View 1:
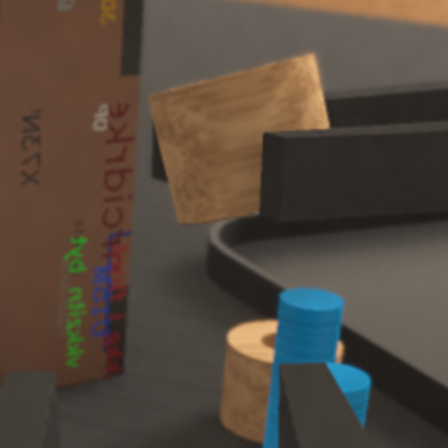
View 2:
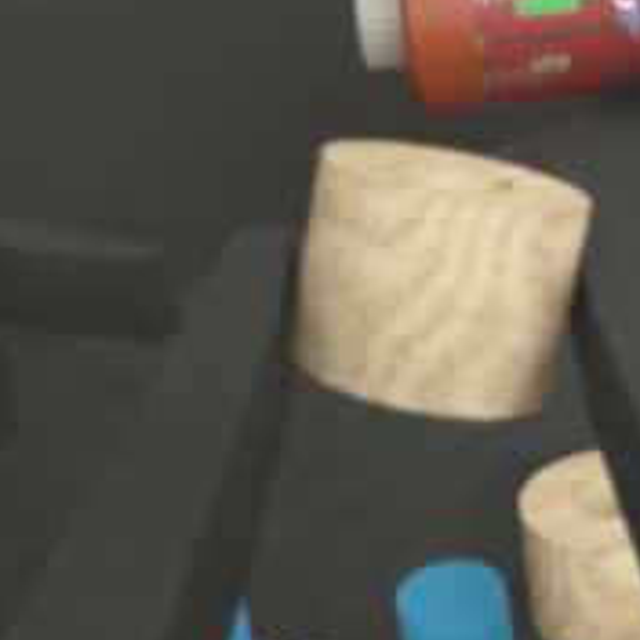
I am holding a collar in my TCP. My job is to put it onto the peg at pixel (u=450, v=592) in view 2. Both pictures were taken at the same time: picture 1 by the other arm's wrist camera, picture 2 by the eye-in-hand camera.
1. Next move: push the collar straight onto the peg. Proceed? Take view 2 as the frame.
Not yet. Tilt the collar's back end 19° left and 9° toward the camera, pivoting on its leading end. Shift the collar 12.1 mm toward the camera. Then guide it straight on.
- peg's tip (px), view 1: (311, 298)
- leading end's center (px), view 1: (259, 203)
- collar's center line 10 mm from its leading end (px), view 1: (244, 135)
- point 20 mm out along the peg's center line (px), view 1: (327, 172)
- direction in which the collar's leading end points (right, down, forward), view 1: [0.24, 0.93, 0.28]
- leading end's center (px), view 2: (418, 371)
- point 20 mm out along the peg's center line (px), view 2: (421, 399)
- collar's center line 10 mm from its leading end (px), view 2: (438, 268)
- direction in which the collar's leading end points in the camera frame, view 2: [-0.19, 0.94, 0.28]
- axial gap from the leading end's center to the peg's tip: 16.4 mm
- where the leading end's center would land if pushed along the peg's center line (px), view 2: (441, 520)
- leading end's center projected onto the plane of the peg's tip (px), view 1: (248, 309)
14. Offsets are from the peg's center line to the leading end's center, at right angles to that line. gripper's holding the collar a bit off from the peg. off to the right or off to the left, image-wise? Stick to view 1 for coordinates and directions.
to the left
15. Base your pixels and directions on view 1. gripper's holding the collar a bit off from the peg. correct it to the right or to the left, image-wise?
to the right
